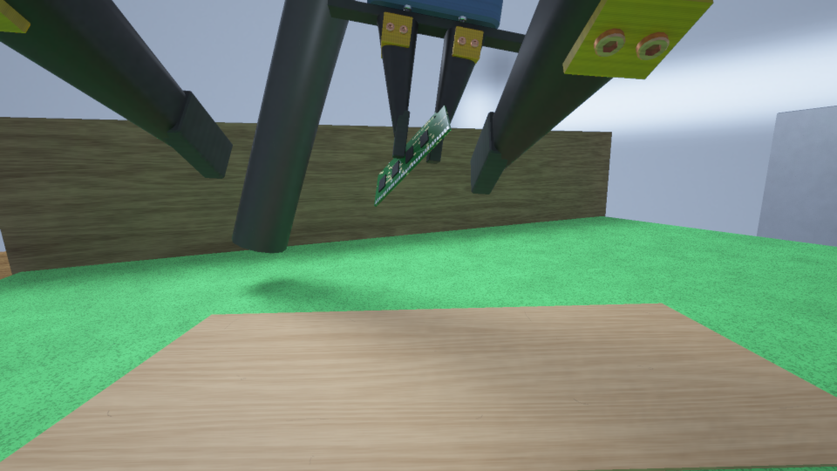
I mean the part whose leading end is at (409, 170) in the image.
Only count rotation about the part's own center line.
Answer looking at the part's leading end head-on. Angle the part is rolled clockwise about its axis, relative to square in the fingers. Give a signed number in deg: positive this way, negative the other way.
+32
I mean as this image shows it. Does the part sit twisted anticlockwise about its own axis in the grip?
no
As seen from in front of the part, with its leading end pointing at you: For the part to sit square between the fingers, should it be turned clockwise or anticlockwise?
anticlockwise
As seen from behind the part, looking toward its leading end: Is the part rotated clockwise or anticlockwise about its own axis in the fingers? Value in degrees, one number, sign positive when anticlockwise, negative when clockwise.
+32
